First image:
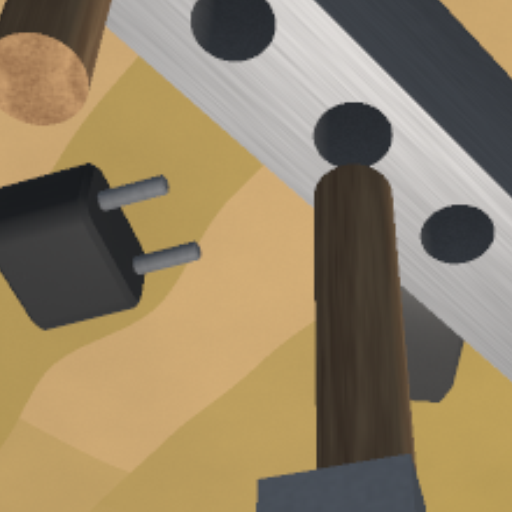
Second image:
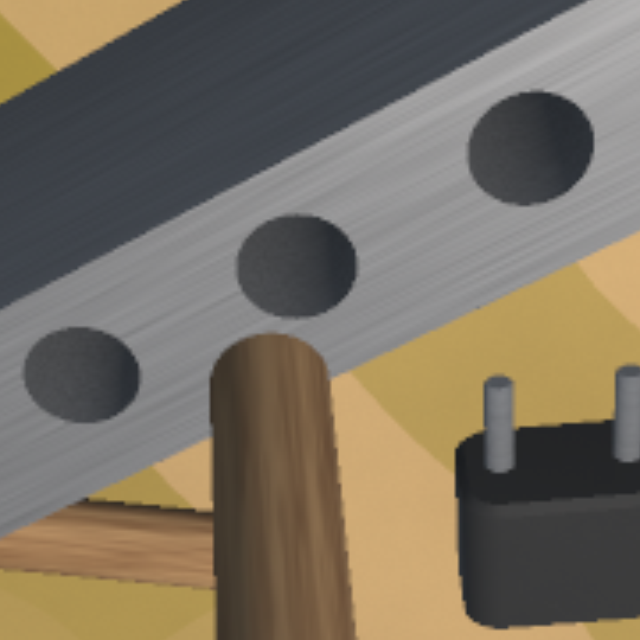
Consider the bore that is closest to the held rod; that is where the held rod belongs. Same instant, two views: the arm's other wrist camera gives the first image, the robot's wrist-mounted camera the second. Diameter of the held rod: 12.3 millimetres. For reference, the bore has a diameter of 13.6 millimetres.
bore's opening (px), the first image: [353, 136]
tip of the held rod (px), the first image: [353, 196]
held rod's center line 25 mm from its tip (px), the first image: [358, 303]
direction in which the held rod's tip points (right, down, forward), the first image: [-0.03, -0.69, 0.72]
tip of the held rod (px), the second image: [269, 383]
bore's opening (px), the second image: [296, 267]
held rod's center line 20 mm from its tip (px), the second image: [277, 506]
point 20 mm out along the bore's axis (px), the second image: [302, 372]
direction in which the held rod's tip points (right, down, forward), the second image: [-0.04, -0.67, 0.74]
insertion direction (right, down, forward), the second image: [-0.03, -0.67, 0.74]
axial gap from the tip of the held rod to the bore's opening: 22.1 mm
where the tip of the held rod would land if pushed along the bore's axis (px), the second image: [265, 266]
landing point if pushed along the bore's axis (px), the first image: [350, 119]
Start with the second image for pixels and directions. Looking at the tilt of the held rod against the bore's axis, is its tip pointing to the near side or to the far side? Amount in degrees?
0°
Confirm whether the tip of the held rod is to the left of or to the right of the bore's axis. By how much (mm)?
3.4 mm left
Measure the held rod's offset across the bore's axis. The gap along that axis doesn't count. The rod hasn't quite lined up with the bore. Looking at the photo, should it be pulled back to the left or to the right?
It should be pulled back to the right.
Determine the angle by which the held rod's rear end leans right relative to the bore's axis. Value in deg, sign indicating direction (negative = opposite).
1
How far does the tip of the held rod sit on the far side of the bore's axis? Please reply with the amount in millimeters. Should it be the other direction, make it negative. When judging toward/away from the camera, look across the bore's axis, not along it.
-0.4
